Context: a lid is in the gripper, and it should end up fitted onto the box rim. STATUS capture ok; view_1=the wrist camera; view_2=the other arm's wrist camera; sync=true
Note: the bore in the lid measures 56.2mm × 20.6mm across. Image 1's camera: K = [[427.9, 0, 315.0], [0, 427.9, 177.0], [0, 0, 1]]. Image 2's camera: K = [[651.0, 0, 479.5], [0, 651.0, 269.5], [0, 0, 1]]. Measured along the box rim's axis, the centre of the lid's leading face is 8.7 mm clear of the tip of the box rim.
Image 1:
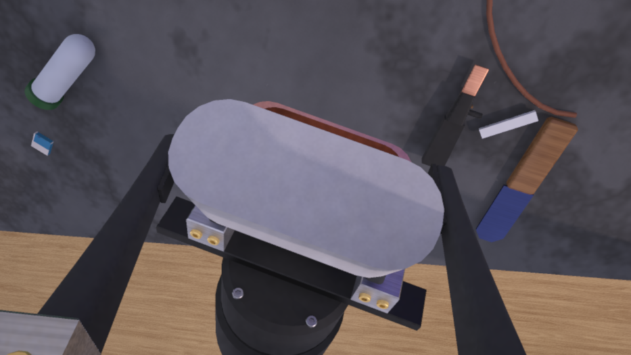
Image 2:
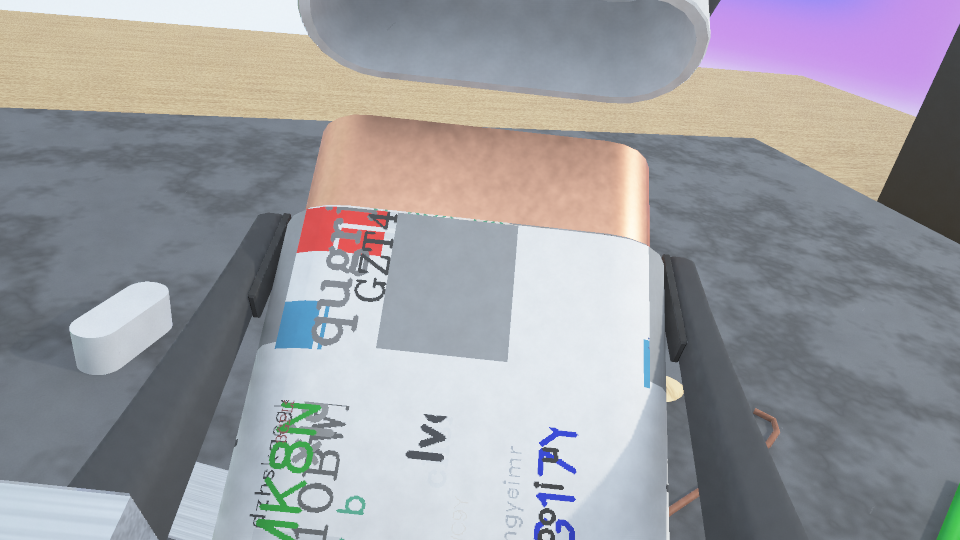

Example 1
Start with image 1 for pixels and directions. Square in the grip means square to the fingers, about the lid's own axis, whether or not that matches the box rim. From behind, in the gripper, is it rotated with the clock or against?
with
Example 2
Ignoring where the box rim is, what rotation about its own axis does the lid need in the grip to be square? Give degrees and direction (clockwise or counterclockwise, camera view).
14° counterclockwise
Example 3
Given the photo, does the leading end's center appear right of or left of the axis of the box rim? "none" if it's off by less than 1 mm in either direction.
left
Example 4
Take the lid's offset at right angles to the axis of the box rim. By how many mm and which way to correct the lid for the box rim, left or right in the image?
3.2 mm right
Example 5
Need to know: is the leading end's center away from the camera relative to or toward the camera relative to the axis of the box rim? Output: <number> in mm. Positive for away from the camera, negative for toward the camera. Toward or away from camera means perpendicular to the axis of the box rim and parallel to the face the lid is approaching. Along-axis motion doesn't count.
-19.6
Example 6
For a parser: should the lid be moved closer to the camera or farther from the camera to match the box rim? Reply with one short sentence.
It should be moved farther from the camera.
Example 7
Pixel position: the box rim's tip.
(324, 151)
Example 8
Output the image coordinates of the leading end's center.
(303, 206)
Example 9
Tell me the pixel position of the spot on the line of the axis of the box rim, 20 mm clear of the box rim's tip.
(329, 123)
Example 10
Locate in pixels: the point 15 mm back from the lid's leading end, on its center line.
(304, 191)
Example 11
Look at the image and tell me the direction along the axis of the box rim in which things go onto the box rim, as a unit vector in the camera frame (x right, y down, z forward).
[-0.05, 0.29, 0.96]
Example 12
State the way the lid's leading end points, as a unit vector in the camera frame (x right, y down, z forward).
[-0.05, 0.29, 0.96]
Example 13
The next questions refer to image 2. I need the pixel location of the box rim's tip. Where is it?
(485, 161)
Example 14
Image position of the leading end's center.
(501, 38)
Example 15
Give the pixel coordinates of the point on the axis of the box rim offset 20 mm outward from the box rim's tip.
(495, 69)
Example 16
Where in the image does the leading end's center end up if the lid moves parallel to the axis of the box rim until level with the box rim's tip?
(496, 85)
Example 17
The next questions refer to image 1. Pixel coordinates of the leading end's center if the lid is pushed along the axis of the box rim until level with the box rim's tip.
(302, 212)
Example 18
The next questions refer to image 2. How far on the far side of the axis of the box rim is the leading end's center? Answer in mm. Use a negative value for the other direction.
-19.9
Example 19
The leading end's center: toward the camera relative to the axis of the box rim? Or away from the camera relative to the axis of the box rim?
toward
